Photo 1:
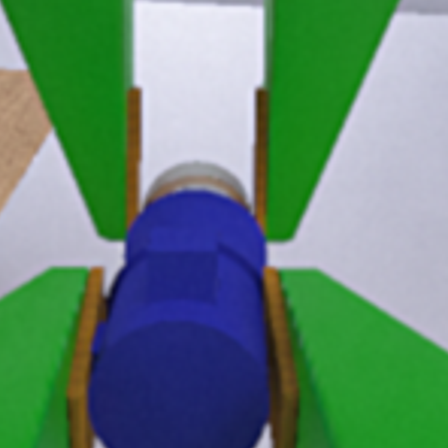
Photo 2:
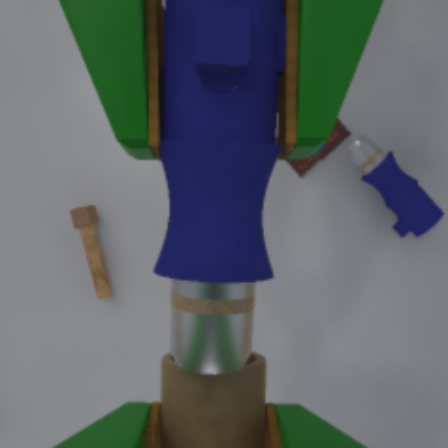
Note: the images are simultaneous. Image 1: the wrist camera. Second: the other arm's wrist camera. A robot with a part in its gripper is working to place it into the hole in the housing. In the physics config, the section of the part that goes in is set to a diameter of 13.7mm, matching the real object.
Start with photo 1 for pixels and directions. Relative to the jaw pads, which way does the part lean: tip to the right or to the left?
Right
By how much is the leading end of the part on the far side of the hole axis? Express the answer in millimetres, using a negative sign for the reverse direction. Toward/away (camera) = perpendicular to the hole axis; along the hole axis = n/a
-7.7
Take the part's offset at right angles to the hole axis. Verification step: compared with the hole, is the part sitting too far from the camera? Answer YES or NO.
NO
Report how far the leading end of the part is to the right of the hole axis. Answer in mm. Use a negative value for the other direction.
0.5
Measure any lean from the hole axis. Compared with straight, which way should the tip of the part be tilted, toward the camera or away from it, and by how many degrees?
Toward the camera, 4°
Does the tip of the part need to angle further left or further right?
Further left
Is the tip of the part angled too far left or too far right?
Too far right
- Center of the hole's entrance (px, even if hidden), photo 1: (195,269)
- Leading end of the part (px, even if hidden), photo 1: (199,223)
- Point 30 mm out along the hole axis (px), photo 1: (192,372)
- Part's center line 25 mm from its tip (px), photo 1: (192,285)
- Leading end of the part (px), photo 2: (210,363)
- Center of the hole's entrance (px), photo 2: (213,357)
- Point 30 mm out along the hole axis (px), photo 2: (215,185)
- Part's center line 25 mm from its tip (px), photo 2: (216,210)
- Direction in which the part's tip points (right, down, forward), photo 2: [-0.04, 0.96, 0.26]
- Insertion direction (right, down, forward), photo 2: [-0.01, 0.98, 0.19]
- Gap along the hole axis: 0.6 mm
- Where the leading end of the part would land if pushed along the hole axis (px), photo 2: (210,367)
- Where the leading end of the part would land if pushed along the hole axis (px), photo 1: (199,222)
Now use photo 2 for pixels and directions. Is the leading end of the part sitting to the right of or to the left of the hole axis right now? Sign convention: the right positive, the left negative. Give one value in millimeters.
-0.6
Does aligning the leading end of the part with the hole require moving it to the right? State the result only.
Yes
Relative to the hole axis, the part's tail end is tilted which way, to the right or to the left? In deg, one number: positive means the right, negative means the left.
2
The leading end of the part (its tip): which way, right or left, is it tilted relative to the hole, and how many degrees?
Left, 2°
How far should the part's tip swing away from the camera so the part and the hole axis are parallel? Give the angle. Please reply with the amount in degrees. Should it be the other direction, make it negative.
-4
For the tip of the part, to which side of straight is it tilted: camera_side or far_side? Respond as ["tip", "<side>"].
["tip", "far_side"]
